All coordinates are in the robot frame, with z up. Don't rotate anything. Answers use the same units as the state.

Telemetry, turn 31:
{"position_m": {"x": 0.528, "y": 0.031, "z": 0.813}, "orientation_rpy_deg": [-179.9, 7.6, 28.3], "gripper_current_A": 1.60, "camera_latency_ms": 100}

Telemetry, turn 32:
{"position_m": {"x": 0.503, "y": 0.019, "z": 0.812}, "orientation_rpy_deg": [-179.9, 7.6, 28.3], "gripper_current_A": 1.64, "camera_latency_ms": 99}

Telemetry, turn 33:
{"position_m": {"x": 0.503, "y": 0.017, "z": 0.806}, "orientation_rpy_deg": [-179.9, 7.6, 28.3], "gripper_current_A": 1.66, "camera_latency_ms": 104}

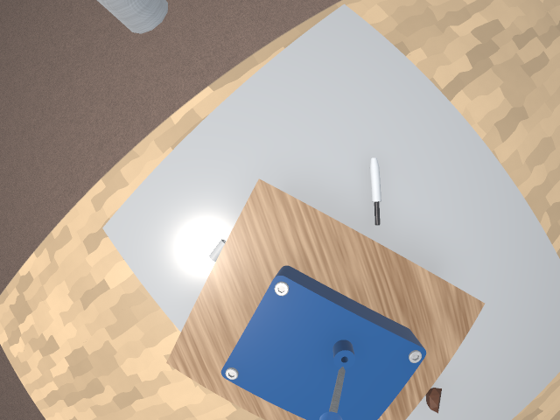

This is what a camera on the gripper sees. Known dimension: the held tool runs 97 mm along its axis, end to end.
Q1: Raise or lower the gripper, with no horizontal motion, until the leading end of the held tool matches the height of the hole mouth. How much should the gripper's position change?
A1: {"x": 0.000, "y": 0.000, "z": -0.007}

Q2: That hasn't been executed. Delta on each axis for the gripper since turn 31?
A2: {"x": -0.025, "y": -0.014, "z": -0.007}
